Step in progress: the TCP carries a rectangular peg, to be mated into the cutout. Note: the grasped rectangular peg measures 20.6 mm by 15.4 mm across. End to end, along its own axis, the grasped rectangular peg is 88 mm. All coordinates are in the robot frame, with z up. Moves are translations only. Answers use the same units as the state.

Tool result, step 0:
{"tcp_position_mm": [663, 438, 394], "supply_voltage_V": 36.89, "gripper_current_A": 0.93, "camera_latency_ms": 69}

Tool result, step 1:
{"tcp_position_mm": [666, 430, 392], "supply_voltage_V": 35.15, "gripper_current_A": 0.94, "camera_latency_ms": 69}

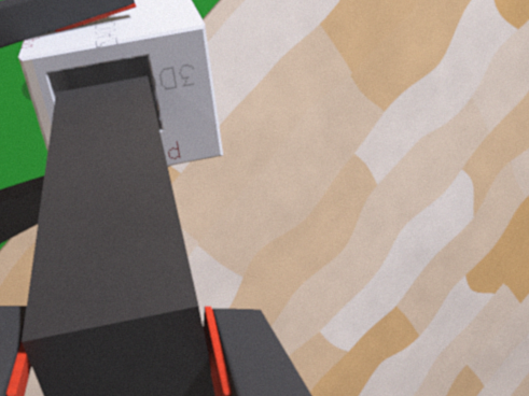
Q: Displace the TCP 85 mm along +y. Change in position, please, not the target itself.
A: [0, 85, 0]
